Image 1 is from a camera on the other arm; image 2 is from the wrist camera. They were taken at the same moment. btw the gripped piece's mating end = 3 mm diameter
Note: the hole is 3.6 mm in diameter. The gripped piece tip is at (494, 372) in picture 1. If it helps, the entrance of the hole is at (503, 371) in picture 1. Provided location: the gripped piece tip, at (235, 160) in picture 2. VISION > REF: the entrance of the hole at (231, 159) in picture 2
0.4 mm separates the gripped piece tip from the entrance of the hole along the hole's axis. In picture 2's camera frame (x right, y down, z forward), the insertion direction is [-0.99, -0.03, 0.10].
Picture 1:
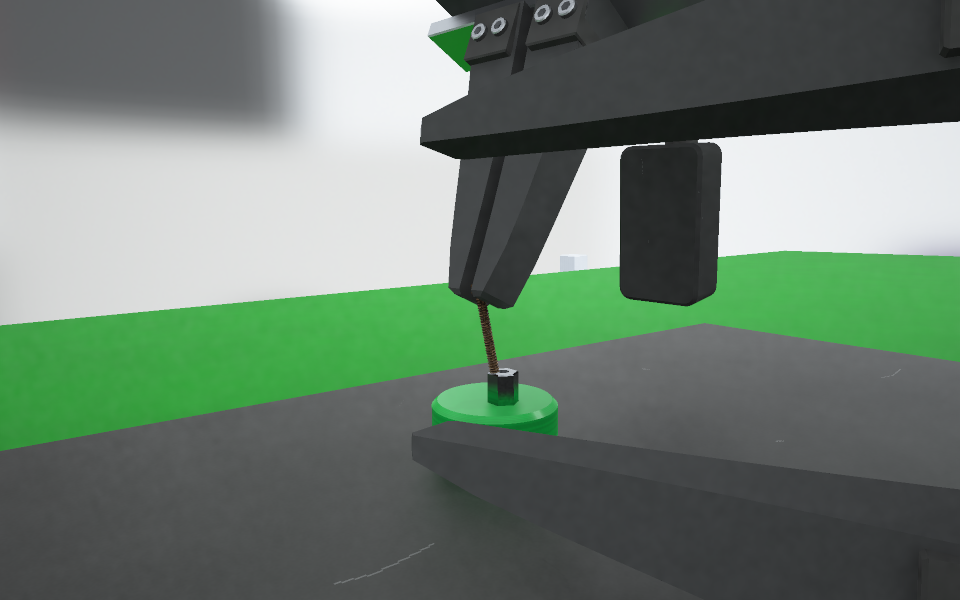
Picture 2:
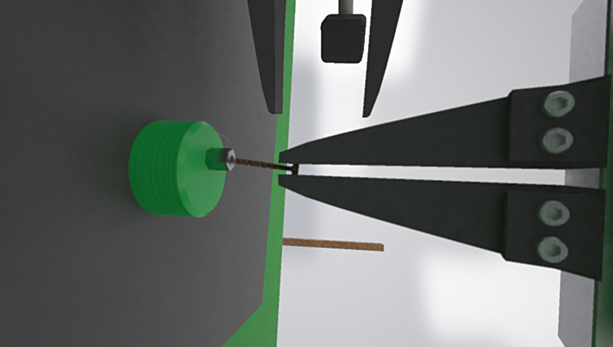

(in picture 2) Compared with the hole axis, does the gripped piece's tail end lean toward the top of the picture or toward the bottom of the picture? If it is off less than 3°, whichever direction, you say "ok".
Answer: down
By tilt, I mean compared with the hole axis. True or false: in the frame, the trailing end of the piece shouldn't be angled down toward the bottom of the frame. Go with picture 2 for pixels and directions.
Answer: True
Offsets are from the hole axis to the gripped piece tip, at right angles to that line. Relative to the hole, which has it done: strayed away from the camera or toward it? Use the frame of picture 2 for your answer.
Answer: away
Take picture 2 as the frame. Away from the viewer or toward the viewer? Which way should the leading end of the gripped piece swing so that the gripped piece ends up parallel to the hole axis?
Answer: away
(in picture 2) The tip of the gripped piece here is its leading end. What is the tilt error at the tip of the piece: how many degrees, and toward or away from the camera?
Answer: 8° toward the camera
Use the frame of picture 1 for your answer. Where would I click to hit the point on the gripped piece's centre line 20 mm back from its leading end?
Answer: (482, 305)
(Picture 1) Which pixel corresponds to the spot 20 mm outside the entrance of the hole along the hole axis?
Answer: (502, 304)
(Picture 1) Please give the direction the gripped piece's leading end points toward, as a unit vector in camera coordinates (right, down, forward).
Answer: [0.18, 0.97, 0.16]
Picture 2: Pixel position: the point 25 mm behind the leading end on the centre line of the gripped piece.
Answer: (295, 169)
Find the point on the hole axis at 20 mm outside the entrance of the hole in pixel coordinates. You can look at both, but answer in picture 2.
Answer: (280, 160)
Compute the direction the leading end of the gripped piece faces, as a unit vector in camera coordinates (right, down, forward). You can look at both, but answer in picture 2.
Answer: [-0.99, -0.14, -0.04]
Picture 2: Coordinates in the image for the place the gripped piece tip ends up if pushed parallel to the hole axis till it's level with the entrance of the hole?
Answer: (234, 160)
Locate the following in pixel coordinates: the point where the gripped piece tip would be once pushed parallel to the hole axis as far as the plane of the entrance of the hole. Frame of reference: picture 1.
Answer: (494, 373)
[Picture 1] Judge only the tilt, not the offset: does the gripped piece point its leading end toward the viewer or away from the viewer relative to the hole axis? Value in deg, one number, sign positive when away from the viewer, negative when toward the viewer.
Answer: 2
